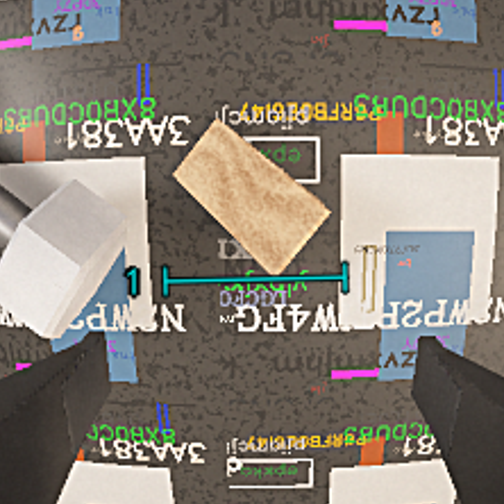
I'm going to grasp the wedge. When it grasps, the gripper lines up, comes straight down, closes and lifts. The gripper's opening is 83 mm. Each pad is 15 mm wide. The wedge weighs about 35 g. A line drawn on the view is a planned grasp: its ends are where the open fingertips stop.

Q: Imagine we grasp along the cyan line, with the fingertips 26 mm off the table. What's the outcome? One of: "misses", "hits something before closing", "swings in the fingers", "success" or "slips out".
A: slips out
